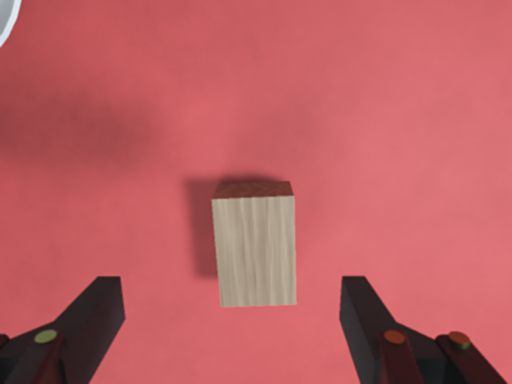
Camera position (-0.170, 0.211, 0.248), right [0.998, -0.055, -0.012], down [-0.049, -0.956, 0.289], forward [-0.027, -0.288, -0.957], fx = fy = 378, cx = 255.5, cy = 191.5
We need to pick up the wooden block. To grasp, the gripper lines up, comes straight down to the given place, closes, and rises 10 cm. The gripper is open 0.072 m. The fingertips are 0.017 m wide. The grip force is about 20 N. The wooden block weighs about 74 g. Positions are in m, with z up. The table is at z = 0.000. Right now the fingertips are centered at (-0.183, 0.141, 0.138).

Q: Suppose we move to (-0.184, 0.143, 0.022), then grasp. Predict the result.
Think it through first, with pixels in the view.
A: Open fingertips: (186, 193) and (302, 193)
Their height above the table: 0.022 m
Way in: clear.
The fingers overlap it by 0.012 m from their tips.
Width at the pads: 0.049 m
Once gripped, the pads press on it head-on.
Weight: about 74 g
Center of mass: (256, 242), 0.035 m horizontally from the middle of where it's gripped
The pads can hold that.
Answer: It's held firmly, and lifts cleanly.
